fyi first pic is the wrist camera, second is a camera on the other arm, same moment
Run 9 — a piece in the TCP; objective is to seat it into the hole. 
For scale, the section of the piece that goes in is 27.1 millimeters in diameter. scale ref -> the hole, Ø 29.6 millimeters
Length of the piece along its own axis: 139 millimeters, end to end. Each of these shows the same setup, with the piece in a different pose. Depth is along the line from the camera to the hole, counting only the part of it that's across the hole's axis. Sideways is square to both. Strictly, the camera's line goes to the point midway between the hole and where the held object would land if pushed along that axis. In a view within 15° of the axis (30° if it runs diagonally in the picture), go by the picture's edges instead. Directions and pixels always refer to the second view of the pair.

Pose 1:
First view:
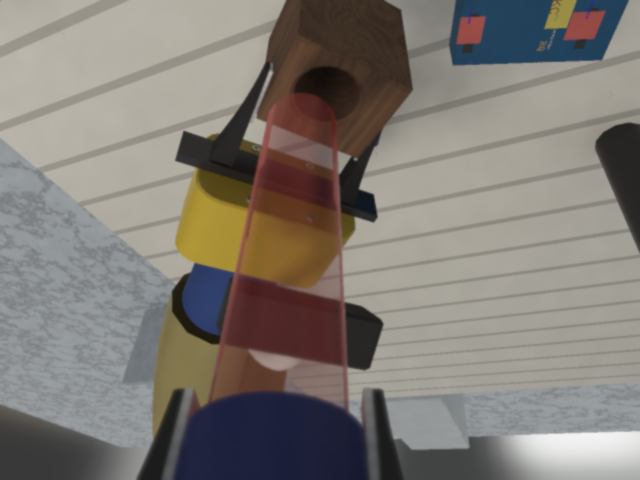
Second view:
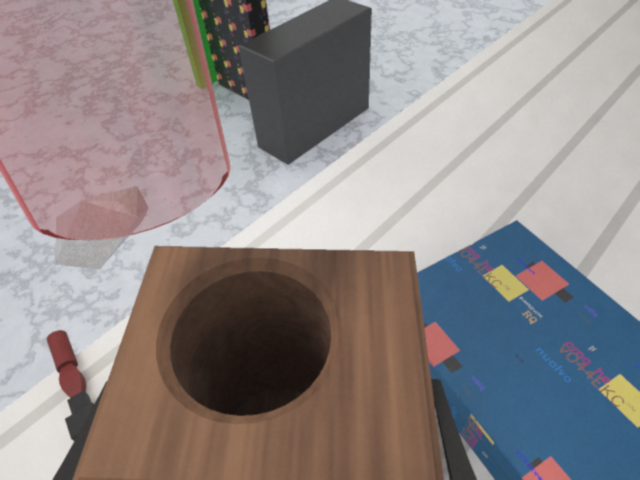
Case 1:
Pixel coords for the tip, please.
(135, 188)
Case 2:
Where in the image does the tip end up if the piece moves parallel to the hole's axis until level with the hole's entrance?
(185, 305)

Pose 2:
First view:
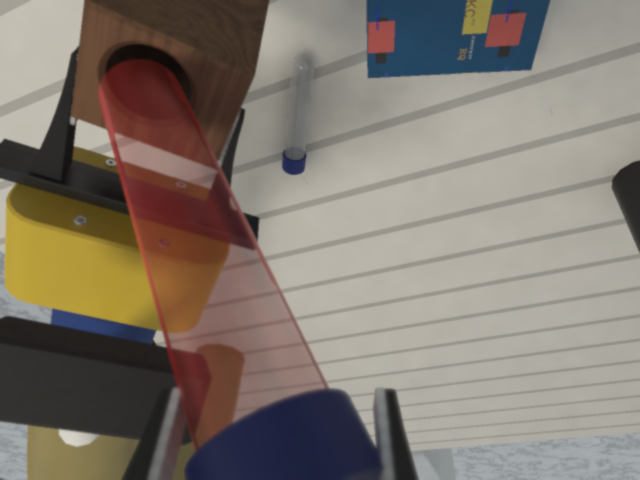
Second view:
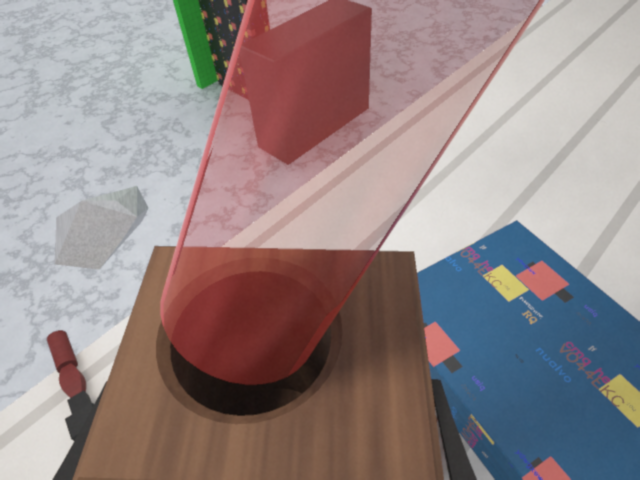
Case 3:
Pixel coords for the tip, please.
(240, 316)
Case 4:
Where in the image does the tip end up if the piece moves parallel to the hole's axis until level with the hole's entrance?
(244, 332)

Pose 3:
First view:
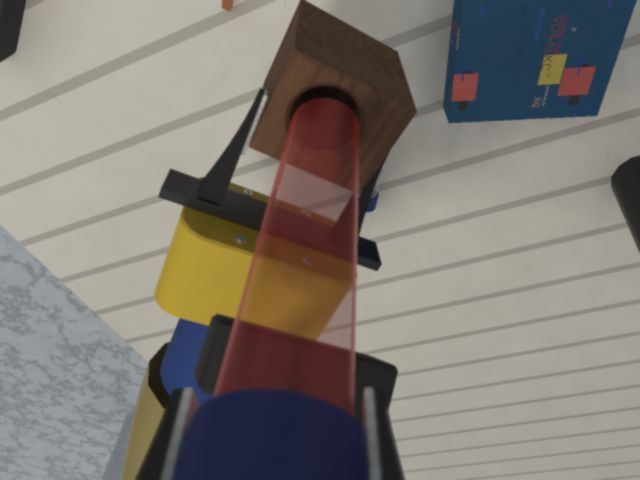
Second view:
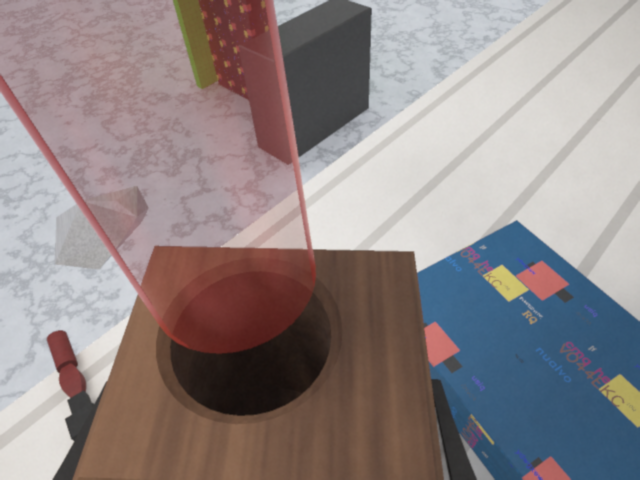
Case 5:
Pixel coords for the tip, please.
(235, 281)
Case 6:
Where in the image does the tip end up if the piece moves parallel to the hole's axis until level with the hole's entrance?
(244, 318)
